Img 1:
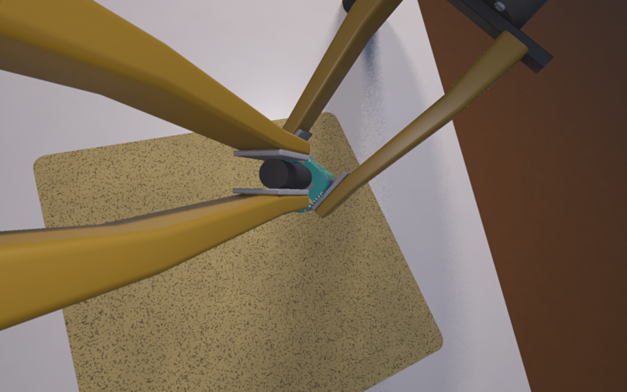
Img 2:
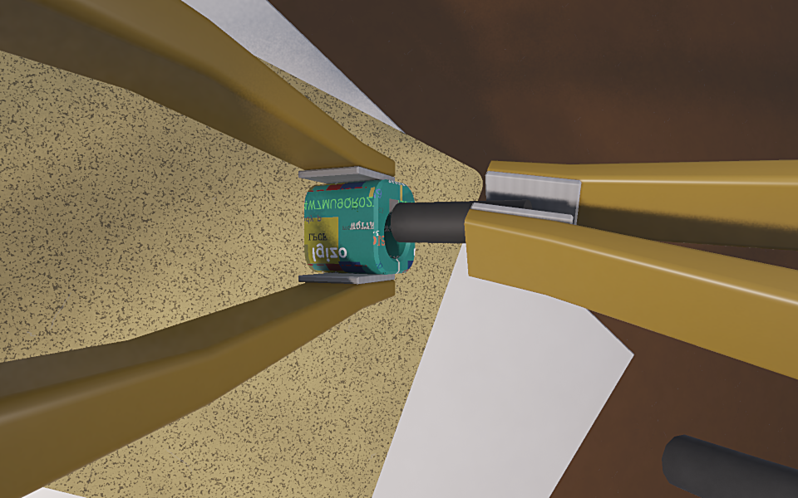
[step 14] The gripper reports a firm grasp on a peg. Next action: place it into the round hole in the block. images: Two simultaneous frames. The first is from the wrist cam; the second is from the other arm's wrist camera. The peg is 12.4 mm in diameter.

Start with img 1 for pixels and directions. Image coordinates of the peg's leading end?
(299, 177)
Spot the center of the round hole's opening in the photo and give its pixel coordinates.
(291, 177)
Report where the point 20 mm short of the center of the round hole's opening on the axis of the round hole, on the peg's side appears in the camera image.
(280, 175)
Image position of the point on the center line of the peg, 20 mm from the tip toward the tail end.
(288, 175)
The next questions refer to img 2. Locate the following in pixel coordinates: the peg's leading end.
(400, 222)
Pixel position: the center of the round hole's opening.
(398, 234)
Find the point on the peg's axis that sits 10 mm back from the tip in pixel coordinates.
(429, 222)
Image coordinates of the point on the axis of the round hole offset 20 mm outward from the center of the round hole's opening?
(455, 234)
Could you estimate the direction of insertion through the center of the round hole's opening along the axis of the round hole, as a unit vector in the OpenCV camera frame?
[-0.87, 0.00, 0.49]
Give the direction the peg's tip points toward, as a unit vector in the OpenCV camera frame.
[-0.88, -0.02, 0.48]
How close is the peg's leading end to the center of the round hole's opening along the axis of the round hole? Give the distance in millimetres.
2.7 mm
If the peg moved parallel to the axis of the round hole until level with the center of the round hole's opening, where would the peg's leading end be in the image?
(392, 222)
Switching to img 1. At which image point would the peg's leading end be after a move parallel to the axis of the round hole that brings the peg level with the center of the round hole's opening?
(301, 177)
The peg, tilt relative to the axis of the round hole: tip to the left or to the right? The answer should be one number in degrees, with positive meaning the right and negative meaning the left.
1
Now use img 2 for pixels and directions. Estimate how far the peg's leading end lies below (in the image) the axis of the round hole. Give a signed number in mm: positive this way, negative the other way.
-3.9
